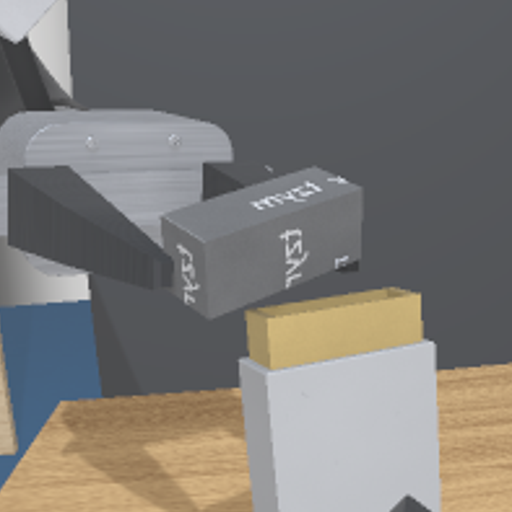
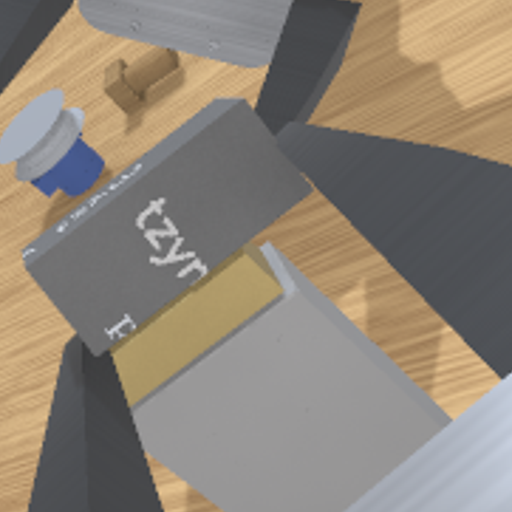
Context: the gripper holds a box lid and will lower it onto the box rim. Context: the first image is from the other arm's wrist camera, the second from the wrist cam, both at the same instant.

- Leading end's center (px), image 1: [265, 274]
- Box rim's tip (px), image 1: [334, 301]
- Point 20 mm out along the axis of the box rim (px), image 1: [329, 231]
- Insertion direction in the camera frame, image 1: [0.06, 0.98, 0.19]
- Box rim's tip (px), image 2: [152, 299]
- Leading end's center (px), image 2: [193, 265]
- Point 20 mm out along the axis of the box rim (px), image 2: [93, 249]
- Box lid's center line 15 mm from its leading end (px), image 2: [148, 208]
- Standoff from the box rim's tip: 9 mm
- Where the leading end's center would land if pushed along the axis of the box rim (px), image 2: [218, 288]
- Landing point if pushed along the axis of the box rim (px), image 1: [268, 303]
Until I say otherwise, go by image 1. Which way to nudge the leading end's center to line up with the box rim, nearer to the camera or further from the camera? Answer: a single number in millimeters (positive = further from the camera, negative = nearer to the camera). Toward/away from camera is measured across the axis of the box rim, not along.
-4
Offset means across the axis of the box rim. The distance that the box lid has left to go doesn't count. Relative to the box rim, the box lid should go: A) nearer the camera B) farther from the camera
A
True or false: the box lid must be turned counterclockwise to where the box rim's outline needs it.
False
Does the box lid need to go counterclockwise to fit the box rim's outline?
No
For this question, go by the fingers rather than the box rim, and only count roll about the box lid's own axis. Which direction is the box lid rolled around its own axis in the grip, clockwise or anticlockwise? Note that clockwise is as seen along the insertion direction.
Anticlockwise
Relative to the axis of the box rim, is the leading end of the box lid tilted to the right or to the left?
Left
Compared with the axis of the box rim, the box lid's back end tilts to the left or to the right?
Right
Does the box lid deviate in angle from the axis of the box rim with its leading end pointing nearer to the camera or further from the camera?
Further
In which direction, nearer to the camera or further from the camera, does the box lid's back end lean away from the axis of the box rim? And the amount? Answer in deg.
Nearer, 20°
